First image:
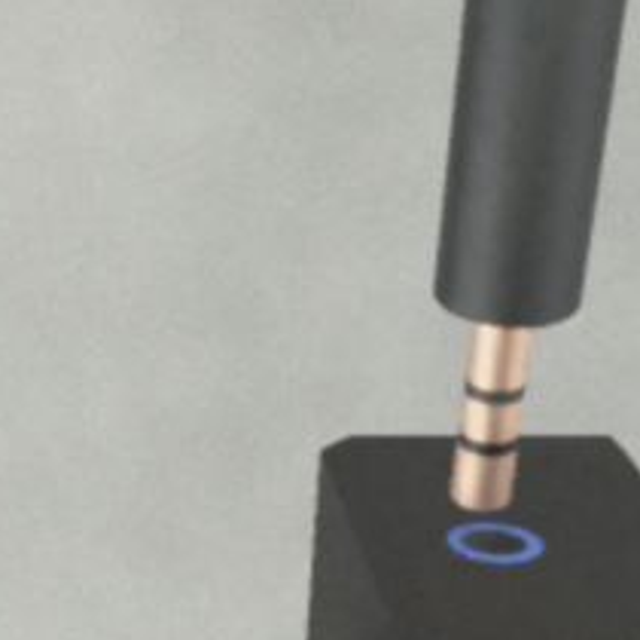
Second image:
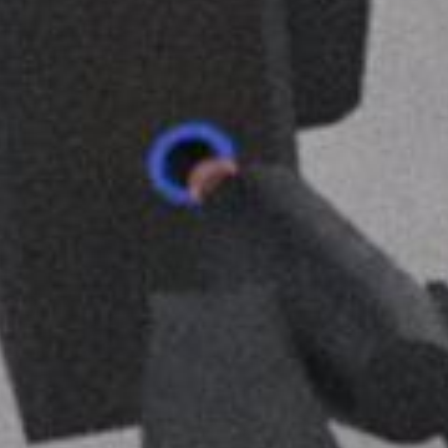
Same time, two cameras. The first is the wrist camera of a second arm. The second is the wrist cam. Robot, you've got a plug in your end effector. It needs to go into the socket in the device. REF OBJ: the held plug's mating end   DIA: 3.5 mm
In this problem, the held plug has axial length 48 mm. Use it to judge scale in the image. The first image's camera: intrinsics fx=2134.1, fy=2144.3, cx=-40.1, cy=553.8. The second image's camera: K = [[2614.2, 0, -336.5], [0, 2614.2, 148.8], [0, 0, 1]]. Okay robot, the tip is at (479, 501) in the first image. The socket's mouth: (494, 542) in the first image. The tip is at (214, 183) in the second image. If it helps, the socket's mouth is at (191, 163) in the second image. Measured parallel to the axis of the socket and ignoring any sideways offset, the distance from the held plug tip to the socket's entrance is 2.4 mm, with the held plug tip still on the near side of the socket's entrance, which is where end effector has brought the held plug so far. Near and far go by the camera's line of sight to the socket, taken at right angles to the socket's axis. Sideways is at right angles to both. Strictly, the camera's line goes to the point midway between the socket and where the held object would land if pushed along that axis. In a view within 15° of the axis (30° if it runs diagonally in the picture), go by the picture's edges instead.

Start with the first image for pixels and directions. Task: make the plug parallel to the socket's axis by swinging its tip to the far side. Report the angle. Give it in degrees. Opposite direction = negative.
-9

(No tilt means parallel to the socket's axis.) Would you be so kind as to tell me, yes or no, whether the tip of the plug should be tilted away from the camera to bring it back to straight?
No

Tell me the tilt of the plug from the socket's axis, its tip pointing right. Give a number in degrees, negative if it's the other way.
-1

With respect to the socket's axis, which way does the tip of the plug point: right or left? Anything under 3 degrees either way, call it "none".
none

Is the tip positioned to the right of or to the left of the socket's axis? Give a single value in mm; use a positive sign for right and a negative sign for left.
-1.1

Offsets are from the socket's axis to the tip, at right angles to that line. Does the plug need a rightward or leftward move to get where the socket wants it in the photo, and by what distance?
Rightward, 1.1 mm

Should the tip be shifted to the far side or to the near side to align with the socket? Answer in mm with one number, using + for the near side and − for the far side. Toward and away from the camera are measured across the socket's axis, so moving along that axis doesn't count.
0.4

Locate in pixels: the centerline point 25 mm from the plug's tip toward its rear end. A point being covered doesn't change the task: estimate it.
(530, 113)

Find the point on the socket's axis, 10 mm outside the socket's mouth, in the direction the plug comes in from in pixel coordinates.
(511, 388)

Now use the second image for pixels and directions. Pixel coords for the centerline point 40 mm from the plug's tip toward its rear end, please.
(368, 348)

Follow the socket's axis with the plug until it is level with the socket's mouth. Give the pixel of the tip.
(207, 169)

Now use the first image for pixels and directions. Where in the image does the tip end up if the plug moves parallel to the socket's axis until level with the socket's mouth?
(475, 538)
